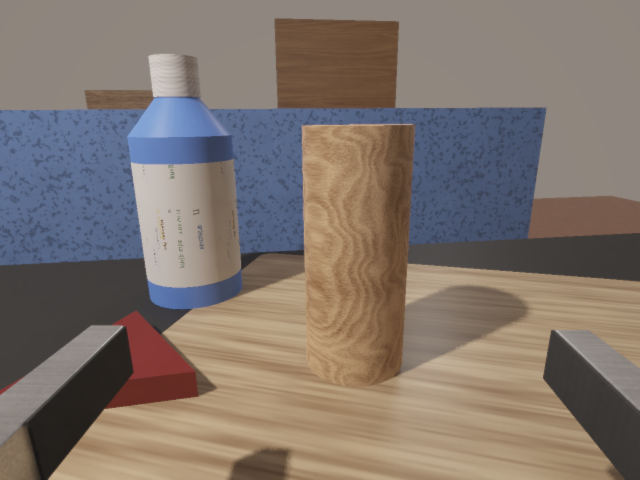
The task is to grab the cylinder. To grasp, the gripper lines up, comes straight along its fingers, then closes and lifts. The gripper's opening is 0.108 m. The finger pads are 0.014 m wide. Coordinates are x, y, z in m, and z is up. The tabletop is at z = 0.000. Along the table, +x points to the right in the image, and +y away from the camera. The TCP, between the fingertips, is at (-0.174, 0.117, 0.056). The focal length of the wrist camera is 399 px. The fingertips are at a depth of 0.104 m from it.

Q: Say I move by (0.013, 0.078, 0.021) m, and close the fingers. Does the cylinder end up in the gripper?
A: Yes.

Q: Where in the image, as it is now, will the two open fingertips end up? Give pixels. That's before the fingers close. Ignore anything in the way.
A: (234, 209) and (484, 209)

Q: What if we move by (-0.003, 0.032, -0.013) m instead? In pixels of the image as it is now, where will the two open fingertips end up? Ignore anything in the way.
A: (168, 332) and (481, 335)

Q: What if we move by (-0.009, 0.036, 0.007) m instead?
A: (147, 274) and (463, 275)

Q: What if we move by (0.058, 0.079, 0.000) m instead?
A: (336, 253) and (579, 254)

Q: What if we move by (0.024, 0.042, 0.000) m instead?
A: (249, 286) and (551, 288)

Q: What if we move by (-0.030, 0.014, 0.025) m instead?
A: (34, 245) and (422, 246)

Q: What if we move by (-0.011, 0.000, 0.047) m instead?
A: (52, 170) and (527, 168)

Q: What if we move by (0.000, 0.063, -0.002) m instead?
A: (200, 271) and (461, 272)
